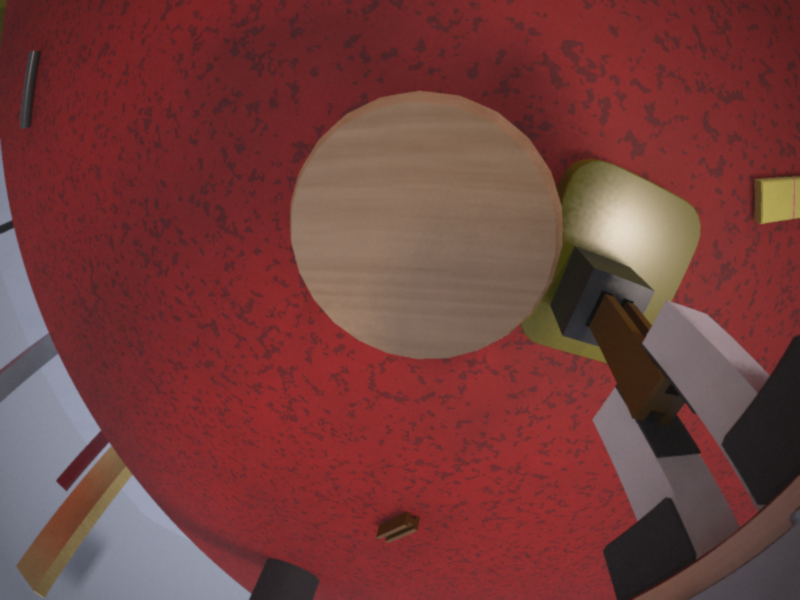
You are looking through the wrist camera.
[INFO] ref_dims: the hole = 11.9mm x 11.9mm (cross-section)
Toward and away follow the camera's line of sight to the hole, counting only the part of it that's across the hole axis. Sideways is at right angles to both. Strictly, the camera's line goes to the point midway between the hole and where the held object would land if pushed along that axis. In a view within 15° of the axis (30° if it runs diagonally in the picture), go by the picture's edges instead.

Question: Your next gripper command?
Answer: It's lined up and straight, so push it straight in.
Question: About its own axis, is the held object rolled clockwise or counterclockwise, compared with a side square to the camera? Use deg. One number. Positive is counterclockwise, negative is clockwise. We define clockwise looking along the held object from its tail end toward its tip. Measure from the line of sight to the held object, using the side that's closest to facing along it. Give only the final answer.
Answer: 31.0
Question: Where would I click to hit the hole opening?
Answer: [609, 313]
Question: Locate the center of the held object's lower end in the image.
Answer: [612, 316]
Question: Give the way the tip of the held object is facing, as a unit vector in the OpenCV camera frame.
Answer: [0.18, -0.45, 0.87]
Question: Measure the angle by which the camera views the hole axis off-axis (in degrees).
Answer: 35.5°
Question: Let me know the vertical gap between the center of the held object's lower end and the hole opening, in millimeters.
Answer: 2 mm
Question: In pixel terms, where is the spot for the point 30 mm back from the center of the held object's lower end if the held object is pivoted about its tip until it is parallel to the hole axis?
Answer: [653, 382]
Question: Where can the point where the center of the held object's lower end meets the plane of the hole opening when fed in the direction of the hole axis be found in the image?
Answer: [610, 313]
